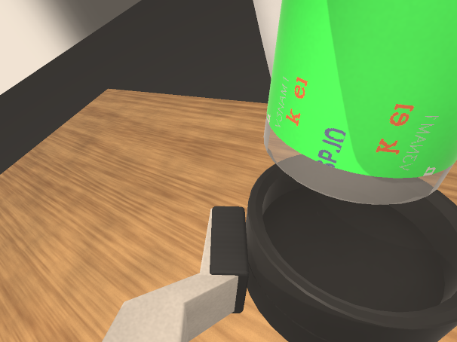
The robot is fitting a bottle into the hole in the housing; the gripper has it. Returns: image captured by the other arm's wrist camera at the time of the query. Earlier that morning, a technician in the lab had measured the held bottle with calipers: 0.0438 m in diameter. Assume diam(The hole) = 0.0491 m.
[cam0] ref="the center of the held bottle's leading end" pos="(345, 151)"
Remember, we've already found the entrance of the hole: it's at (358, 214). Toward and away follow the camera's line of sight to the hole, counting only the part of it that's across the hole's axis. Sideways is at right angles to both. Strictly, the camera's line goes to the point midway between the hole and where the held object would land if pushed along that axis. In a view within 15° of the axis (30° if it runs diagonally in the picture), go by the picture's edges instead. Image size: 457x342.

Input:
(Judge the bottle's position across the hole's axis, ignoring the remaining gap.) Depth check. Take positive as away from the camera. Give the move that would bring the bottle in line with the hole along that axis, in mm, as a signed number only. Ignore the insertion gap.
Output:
-9
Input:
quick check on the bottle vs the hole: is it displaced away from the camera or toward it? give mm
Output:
away from the camera, 9 mm
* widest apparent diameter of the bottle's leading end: 163 px
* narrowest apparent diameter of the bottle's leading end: 81 px
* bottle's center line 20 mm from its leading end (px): (371, 77)
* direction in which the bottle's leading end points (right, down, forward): [-0.01, 0.77, 0.64]
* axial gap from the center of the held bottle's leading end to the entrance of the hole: 11 mm
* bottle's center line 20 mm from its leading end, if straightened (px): (371, 77)
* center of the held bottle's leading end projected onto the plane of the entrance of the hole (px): (334, 183)
